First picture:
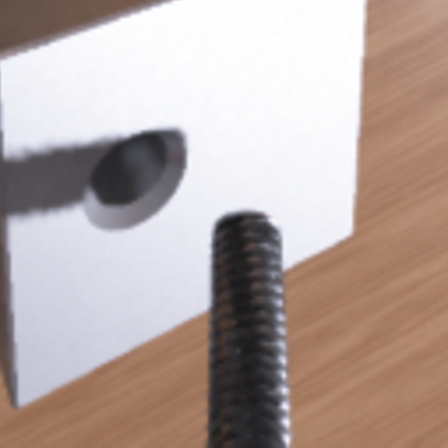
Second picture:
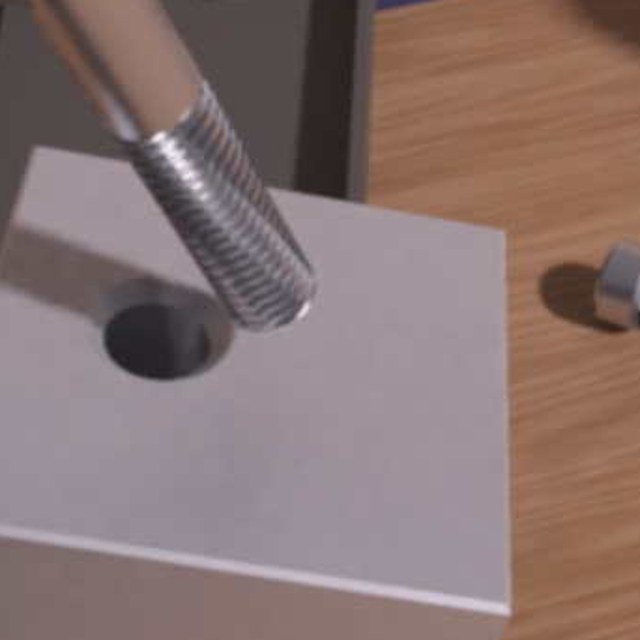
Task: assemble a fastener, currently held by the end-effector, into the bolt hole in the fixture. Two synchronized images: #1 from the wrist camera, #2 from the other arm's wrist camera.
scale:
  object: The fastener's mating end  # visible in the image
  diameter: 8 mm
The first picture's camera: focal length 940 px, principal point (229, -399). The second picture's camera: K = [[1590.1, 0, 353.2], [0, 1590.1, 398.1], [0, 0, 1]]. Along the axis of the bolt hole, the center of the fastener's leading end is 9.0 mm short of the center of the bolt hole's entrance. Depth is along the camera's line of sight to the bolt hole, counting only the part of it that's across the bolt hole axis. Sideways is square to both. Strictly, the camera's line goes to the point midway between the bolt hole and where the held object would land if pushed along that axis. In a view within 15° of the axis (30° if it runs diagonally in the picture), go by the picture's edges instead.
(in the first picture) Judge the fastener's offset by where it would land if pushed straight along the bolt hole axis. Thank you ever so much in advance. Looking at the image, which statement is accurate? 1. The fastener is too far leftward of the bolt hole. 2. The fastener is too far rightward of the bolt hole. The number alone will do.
2
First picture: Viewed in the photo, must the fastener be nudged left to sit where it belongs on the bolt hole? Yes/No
Yes
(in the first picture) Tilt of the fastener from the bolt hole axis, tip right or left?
right
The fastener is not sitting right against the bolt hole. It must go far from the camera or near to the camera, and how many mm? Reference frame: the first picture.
Near to the camera, by 6.4 mm.
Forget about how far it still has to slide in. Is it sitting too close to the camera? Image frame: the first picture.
No
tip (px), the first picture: (246, 230)
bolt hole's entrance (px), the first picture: (136, 180)
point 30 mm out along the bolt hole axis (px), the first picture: (274, 437)
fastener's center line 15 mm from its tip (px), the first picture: (248, 388)
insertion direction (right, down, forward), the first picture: [-0.48, -0.22, 0.85]
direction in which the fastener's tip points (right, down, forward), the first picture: [0.00, -0.40, 0.92]
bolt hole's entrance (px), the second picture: (158, 327)
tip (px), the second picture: (274, 297)
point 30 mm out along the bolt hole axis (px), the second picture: (196, 45)
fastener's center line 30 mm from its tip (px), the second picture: (116, 40)
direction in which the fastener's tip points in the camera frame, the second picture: [0.32, 0.53, 0.78]
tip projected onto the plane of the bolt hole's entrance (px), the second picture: (258, 370)
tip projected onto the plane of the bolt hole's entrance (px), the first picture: (208, 170)
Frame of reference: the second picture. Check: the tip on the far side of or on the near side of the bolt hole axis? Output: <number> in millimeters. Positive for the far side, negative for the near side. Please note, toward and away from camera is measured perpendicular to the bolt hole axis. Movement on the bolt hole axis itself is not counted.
-3.1
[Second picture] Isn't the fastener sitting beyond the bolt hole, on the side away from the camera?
No
